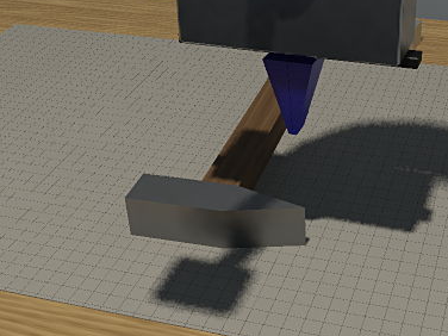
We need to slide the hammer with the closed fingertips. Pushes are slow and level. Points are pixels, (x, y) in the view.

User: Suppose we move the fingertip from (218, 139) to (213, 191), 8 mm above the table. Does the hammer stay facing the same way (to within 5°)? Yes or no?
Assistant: No
